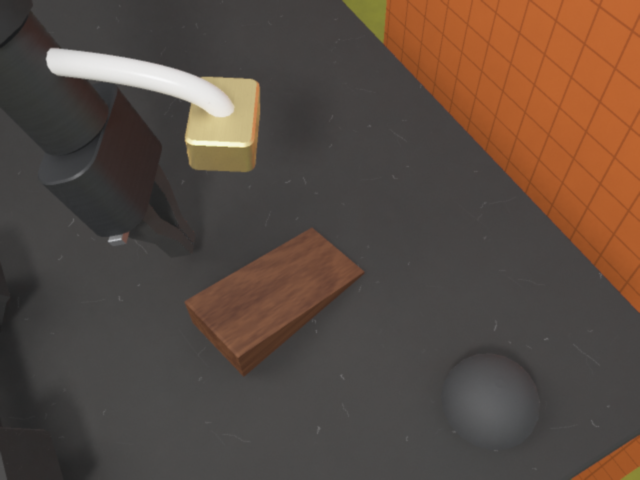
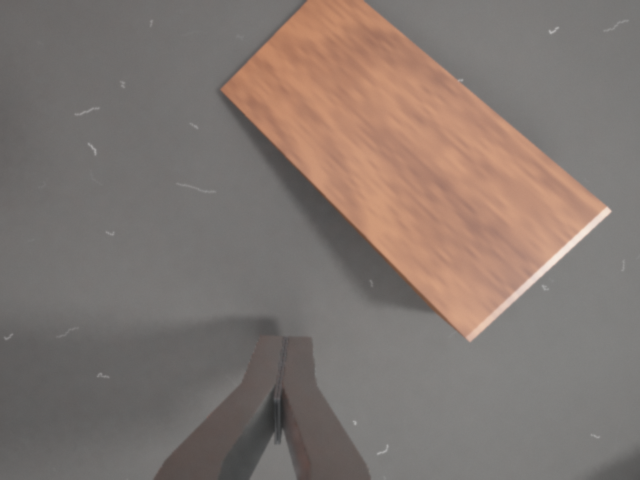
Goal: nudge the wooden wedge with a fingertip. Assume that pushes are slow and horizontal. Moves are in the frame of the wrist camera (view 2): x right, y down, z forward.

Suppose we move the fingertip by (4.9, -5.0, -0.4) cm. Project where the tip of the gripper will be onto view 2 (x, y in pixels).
(424, 217)

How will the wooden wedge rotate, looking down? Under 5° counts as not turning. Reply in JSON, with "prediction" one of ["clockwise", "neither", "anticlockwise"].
{"prediction": "anticlockwise"}

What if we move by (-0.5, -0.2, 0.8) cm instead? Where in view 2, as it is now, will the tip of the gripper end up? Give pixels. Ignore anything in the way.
(275, 344)

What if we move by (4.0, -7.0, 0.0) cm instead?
(398, 163)
